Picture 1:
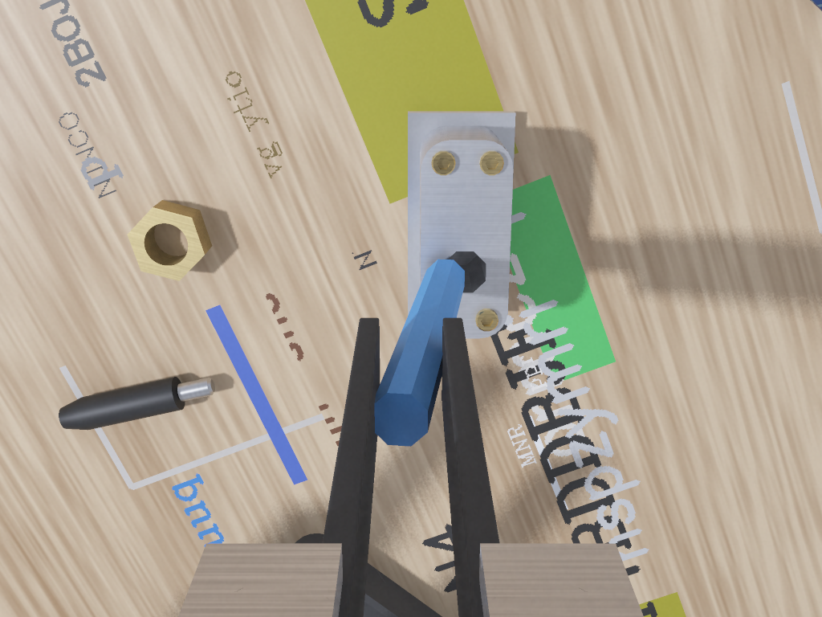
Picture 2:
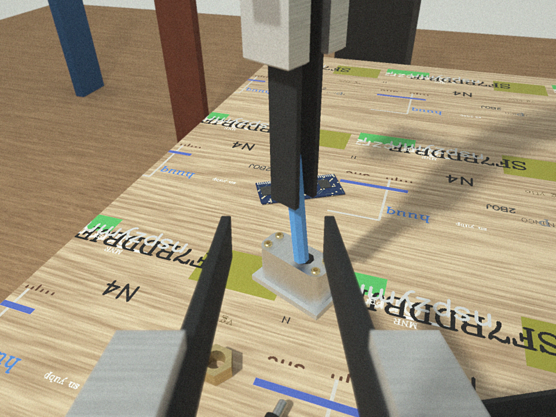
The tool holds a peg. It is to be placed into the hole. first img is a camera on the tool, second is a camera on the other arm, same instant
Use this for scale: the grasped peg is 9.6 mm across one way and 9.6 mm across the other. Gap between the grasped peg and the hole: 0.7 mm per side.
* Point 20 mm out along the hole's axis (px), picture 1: [469, 296]
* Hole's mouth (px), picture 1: [464, 272]
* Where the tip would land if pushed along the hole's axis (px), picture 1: [445, 273]
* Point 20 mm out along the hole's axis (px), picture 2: [306, 235]
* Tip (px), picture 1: [445, 277]
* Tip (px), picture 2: [301, 257]
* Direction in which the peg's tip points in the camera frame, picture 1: [0.13, -0.33, 0.94]
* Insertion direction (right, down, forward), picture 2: [0.01, 0.80, 0.60]
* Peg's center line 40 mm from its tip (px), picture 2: [297, 213]
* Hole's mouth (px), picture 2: [305, 258]
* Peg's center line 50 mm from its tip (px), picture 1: [421, 351]
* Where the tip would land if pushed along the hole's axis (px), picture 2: [301, 262]

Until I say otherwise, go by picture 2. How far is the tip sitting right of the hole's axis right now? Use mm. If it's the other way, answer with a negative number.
-3

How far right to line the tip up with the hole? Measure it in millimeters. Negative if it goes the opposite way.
3
